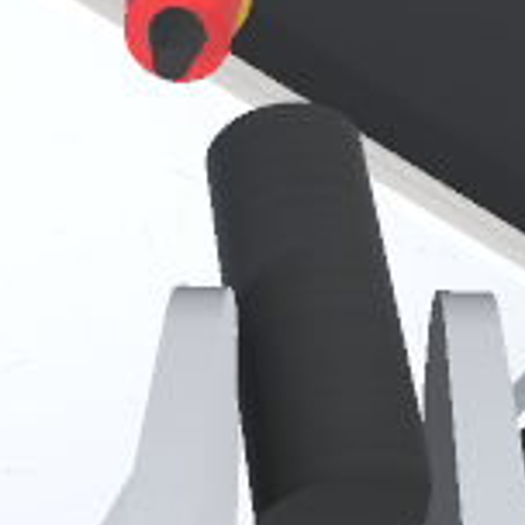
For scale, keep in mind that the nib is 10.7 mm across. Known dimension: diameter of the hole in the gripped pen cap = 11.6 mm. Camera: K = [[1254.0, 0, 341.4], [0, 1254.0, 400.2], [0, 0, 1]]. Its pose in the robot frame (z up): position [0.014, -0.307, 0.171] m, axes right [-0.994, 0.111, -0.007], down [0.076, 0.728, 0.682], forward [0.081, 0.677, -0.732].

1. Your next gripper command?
Tilt the gripped pen cap's rear end 13 degrees to the left and 16 degrees toward the viewer, pivoting on its leading end. Shift the gripped pen cap 10.7 mm to the left and 2.8 mm toward the viewer. Then push it straight on.

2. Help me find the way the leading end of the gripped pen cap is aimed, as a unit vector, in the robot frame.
[0.13, -0.32, -0.94]

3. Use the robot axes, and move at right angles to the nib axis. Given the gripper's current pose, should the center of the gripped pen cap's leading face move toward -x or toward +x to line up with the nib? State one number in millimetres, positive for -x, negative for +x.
-9.4

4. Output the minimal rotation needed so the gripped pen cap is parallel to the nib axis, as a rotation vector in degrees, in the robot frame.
[19, 8, 0]

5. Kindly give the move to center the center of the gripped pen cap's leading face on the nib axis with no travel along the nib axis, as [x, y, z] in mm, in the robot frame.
[9.4, -5.8, 0.0]

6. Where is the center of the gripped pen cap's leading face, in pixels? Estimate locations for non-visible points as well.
[283, 154]

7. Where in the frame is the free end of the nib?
[170, 64]

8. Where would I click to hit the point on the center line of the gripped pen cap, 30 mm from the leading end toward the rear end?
[338, 466]

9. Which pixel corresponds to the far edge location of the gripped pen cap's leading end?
[268, 204]

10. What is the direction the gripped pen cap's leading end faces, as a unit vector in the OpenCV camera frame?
[-0.16, -0.86, 0.48]

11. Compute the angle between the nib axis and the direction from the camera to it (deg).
29 degrees

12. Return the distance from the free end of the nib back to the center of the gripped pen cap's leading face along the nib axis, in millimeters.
6.9 mm

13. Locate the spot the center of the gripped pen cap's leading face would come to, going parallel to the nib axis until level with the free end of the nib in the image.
[287, 113]

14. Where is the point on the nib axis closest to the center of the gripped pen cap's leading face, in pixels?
[161, 104]

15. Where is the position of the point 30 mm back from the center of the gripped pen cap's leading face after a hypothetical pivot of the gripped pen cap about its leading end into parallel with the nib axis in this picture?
[265, 392]

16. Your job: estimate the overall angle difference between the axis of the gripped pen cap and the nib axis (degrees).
20 degrees
